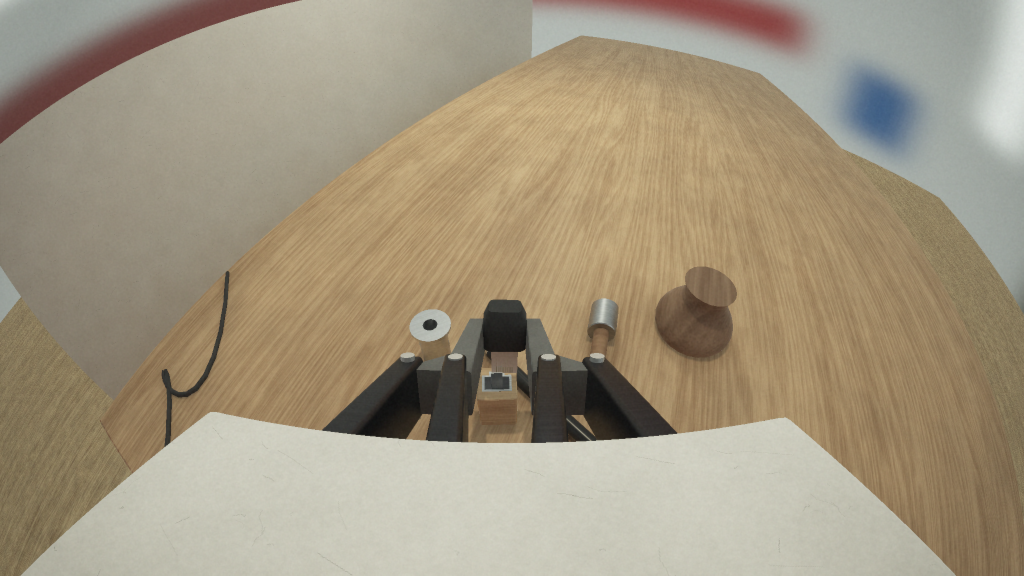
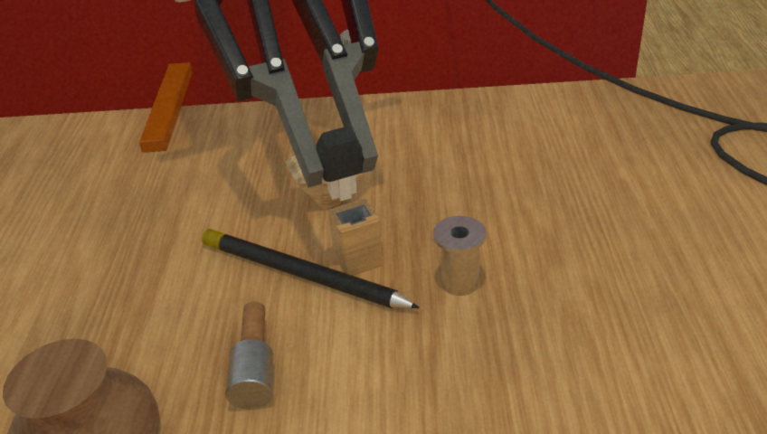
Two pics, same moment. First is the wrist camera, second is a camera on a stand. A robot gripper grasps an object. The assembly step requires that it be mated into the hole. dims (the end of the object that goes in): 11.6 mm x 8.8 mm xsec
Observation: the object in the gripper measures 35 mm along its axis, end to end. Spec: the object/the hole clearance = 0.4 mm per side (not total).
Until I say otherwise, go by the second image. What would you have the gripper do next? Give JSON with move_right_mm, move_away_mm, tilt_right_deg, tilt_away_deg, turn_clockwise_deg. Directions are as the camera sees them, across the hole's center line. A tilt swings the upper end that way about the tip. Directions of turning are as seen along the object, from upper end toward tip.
{"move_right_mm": 3.9, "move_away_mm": 0.4, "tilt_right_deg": -2, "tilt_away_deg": 12, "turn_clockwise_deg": -2}
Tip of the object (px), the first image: [504, 368]
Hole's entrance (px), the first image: [496, 383]
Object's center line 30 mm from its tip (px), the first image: [505, 315]
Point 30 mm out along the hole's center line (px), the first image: [494, 346]
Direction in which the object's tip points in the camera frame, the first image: [-0.02, 0.85, 0.52]
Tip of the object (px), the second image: [342, 191]
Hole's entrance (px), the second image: [353, 214]
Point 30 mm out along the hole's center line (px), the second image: [347, 161]
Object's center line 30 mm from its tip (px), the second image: [338, 144]
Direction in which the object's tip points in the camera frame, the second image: [0.01, 0.63, 0.77]
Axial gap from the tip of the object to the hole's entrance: 14.3 mm
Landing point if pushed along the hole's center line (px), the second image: [345, 216]
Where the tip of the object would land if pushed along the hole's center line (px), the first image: [504, 384]
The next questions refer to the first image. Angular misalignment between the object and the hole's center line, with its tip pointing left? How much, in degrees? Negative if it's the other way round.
2
